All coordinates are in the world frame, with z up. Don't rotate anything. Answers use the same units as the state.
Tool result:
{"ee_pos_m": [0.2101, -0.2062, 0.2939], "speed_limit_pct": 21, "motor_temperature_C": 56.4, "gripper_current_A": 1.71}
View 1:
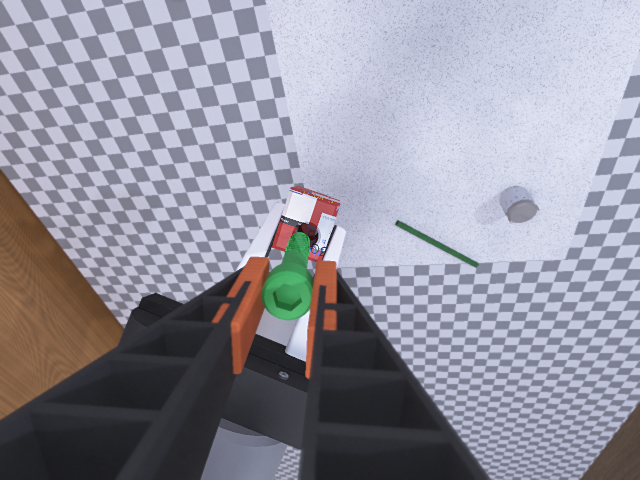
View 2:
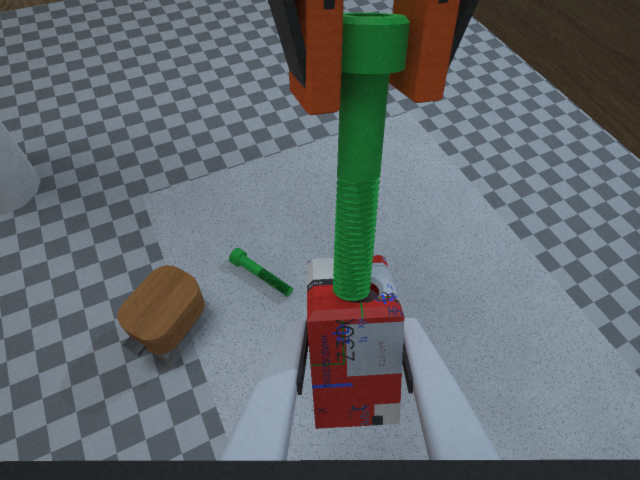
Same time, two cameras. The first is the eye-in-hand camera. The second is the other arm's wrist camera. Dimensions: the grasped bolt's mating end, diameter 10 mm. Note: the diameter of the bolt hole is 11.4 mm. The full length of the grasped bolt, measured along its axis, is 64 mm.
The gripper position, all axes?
[0.2101, -0.2062, 0.2939]

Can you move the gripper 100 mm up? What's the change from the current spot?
[0.0000, 0.0000, 0.1000]

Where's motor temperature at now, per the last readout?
56.4 C
